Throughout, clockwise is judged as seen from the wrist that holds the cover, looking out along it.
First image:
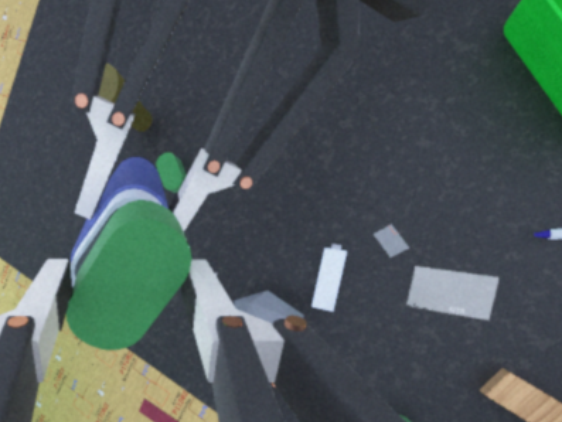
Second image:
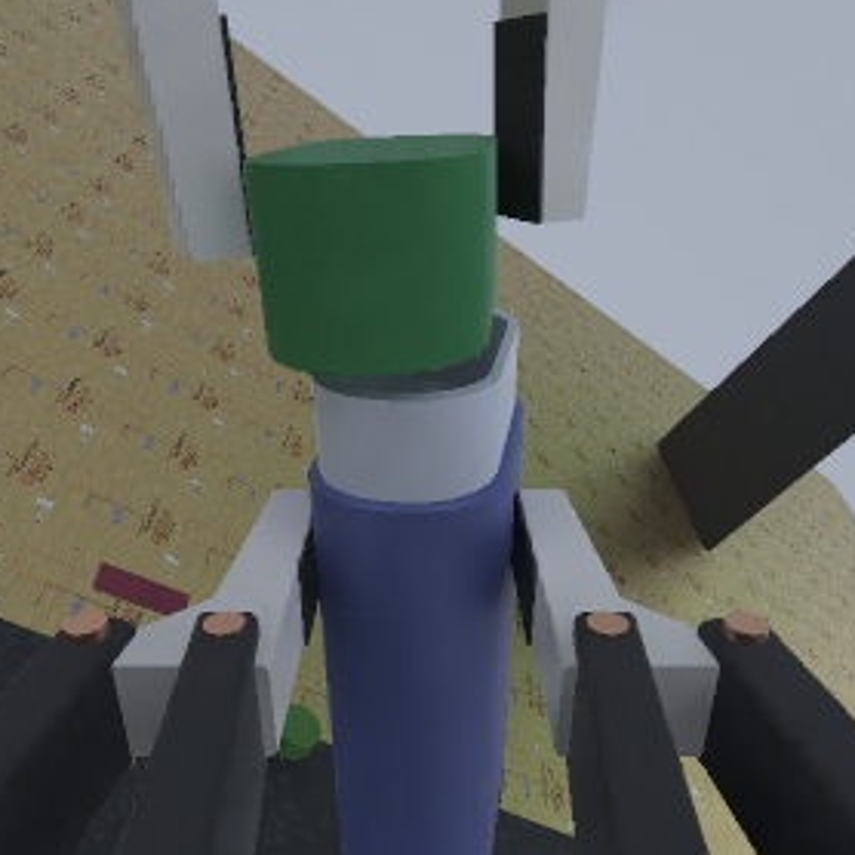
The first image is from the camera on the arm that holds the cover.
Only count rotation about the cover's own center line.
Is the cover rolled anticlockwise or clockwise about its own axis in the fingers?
Clockwise
